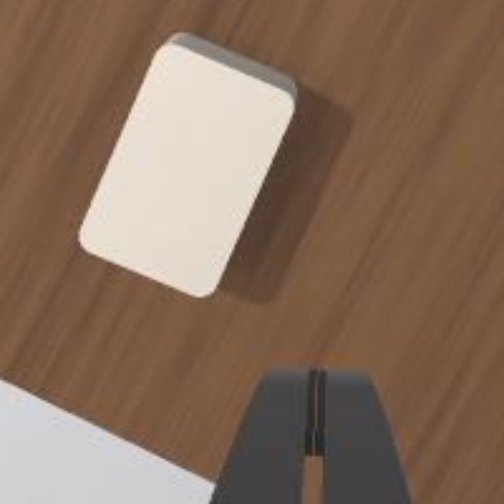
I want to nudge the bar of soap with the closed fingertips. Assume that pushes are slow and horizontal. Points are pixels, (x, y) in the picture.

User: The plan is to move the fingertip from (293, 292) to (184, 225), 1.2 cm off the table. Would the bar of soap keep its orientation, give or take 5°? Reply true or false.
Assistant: false

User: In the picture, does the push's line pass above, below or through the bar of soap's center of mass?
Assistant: Below it

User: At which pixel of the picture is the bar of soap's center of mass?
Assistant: (191, 161)

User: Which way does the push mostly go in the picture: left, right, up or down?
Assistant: left
